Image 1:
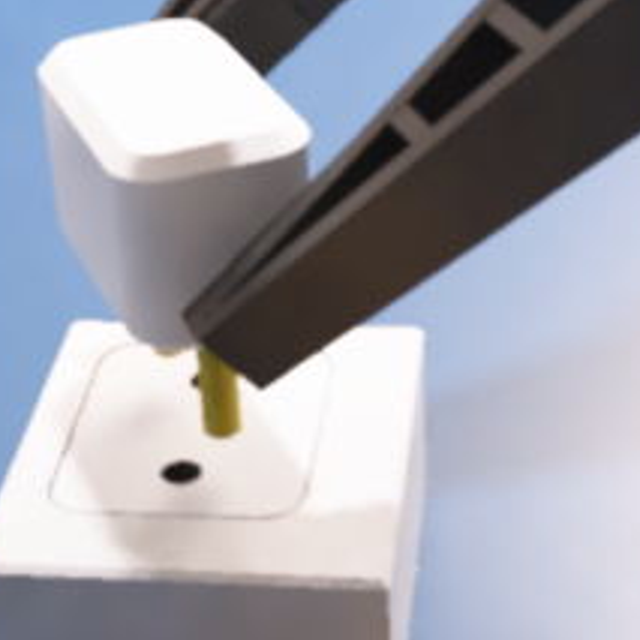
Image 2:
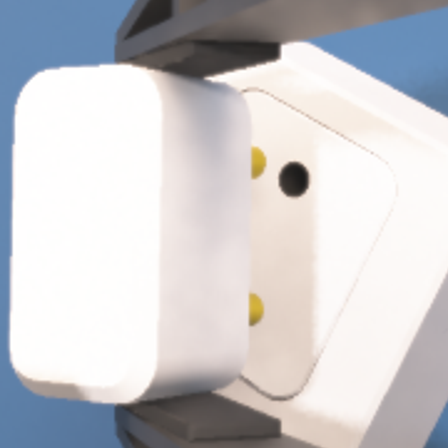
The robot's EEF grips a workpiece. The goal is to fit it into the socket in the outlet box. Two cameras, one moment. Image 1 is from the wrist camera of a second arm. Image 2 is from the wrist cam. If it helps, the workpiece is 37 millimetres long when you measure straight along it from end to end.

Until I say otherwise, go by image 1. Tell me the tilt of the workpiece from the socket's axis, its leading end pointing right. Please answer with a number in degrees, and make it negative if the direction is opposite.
0.4
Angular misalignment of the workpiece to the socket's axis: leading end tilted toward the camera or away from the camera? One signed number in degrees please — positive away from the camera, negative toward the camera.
-0.4
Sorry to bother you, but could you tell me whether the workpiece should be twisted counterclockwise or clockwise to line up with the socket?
Clockwise
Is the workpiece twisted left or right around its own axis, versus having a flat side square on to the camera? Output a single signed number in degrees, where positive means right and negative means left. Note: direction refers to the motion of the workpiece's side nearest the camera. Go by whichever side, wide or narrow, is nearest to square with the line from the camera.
15.3
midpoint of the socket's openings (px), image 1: (195, 424)
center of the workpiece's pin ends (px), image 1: (195, 389)
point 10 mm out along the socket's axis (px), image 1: (188, 349)
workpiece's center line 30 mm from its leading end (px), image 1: (171, 148)
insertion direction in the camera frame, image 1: [0.08, 0.85, 0.53]
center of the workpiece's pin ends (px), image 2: (252, 235)
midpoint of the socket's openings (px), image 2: (264, 243)
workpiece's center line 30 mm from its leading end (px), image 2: (112, 233)
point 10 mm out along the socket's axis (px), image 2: (223, 243)
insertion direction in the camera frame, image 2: [0.58, 0.03, 0.82]
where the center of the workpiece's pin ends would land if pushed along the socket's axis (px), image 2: (268, 235)
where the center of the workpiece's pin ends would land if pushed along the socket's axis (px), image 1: (198, 419)
